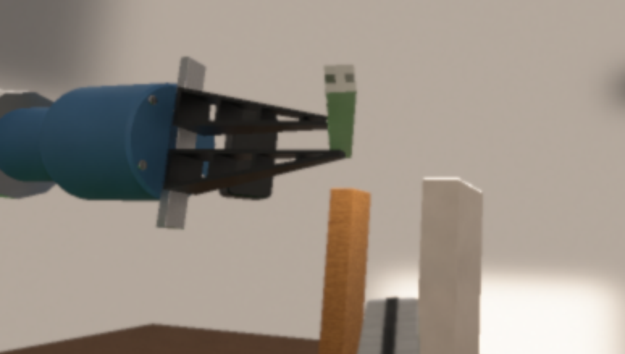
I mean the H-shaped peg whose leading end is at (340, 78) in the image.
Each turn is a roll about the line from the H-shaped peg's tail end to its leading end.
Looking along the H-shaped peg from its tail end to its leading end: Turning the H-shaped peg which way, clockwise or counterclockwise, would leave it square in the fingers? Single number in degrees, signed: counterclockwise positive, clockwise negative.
9.3
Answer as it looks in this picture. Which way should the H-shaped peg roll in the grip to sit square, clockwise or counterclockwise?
clockwise
